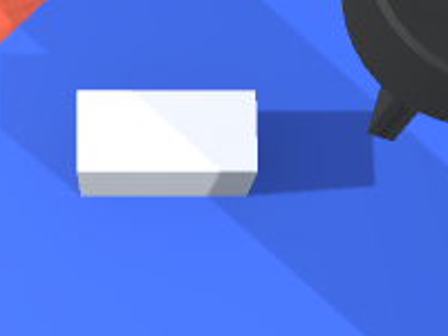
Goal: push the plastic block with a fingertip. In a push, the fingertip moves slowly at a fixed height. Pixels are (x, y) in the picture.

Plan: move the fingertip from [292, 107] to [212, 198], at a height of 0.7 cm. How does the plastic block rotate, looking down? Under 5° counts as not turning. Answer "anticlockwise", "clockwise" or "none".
clockwise
